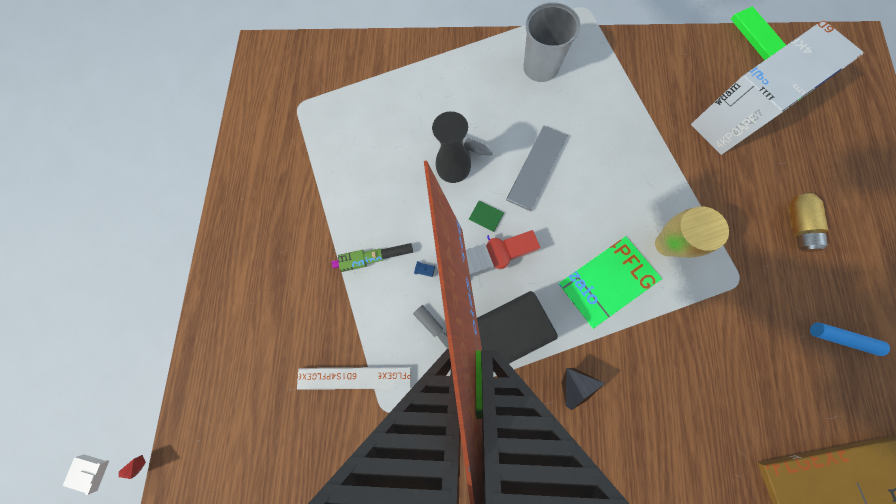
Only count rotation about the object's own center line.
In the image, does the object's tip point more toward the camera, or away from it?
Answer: Away
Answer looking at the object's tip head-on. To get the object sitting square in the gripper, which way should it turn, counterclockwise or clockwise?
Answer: Counterclockwise
